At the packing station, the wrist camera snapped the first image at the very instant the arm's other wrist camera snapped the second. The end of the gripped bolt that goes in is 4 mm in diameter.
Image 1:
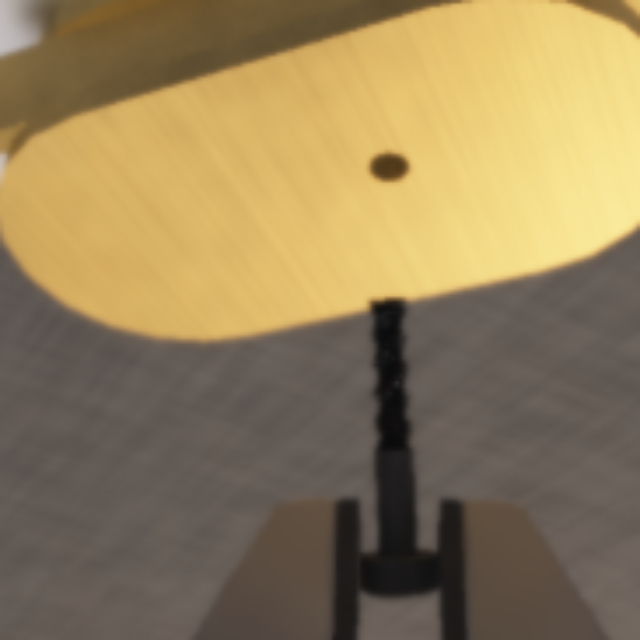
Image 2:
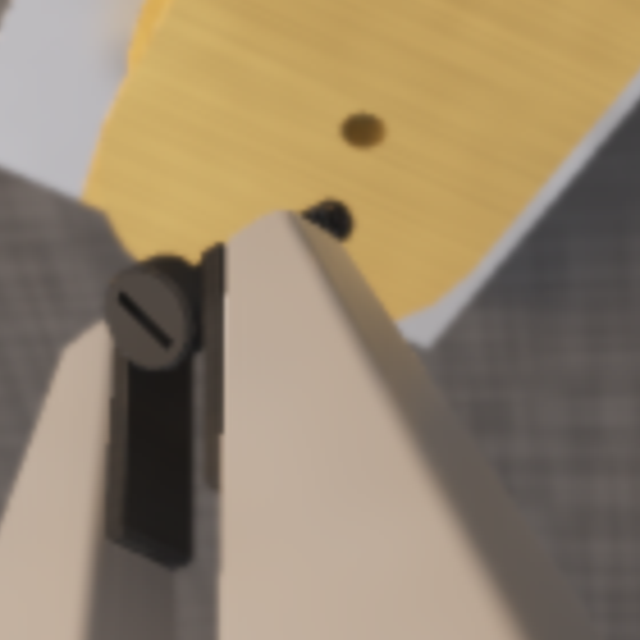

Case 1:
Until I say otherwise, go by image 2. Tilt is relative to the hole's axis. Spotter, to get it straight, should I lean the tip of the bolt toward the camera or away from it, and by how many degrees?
Toward the camera, 24°

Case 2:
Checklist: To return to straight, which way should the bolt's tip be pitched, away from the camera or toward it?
The tip should be pitched 24° toward the camera.

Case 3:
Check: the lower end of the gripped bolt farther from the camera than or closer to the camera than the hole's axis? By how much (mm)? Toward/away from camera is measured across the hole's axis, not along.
2.0 mm closer

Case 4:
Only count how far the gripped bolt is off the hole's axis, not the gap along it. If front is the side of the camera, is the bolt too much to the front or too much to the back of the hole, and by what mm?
Too much to the front, 2.0 mm.

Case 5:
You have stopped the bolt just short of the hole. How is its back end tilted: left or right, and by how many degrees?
Left, 26°

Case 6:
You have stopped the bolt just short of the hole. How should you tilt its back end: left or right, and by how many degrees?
Right, 26°

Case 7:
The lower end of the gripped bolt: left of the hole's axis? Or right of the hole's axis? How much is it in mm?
1.9 mm left

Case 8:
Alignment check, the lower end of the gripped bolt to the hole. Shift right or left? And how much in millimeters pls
1.9 mm right
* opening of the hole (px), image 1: (389, 167)
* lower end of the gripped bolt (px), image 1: (387, 299)
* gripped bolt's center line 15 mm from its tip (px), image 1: (394, 455)
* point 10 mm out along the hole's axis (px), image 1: (388, 242)
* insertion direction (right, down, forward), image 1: [0.02, -0.81, 0.59]
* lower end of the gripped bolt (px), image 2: (334, 221)
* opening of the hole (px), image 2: (363, 131)
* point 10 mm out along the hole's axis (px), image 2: (358, 202)
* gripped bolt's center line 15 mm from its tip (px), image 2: (242, 269)
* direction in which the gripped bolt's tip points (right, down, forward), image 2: [0.57, -0.15, 0.80]
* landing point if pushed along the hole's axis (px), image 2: (343, 112)
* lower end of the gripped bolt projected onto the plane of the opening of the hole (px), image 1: (388, 186)

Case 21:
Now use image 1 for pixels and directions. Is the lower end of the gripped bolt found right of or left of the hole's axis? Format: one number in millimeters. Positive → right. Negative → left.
-0.1
